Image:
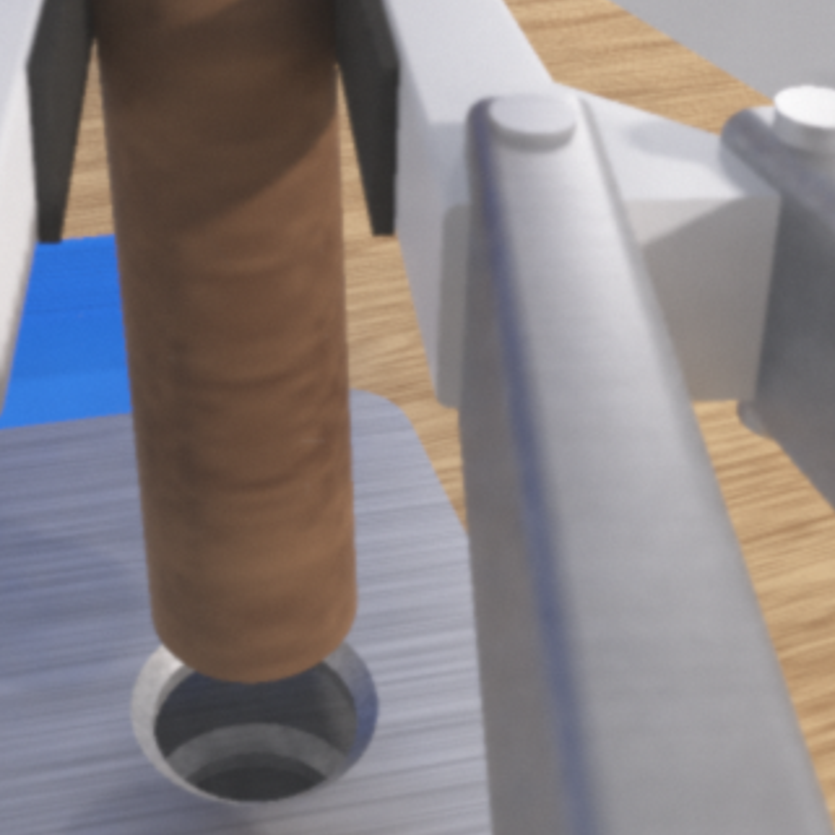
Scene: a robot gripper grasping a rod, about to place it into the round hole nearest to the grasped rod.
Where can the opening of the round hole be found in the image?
[254, 700]
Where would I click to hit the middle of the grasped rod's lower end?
[254, 600]
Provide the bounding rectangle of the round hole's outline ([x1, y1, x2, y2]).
[151, 625, 356, 786]
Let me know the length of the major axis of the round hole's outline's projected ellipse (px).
205
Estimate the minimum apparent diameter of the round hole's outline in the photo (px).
160
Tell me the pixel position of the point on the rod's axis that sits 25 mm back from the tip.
[239, 378]
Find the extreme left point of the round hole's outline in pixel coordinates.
[152, 702]
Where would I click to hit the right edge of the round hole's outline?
[357, 699]
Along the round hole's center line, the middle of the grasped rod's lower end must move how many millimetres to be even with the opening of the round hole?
11 mm
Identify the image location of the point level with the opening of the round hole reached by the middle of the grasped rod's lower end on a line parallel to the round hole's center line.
[255, 693]
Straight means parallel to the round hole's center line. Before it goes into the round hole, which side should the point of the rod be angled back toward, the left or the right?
It should be angled back toward the left.
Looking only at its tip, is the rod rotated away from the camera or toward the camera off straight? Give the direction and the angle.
Away from the camera, 2°
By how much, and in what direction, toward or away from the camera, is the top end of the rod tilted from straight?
2° toward the camera
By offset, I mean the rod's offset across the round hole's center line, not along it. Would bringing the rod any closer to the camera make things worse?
No
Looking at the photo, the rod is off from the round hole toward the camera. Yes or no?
No
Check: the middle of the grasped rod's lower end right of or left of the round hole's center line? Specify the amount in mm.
0 mm
